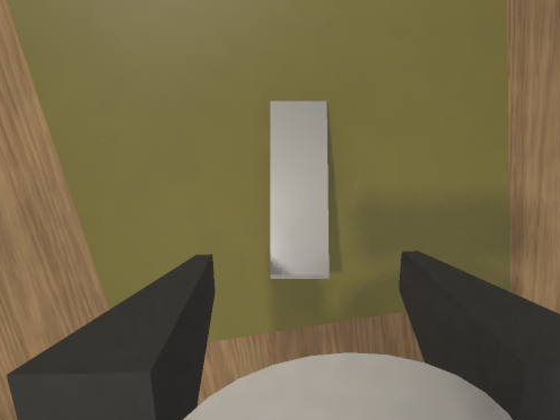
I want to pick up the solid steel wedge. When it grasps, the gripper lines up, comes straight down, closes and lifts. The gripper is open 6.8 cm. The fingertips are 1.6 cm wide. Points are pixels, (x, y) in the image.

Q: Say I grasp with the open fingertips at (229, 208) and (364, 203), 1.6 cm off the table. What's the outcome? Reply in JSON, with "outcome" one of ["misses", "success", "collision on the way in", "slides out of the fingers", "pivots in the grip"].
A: {"outcome": "success"}
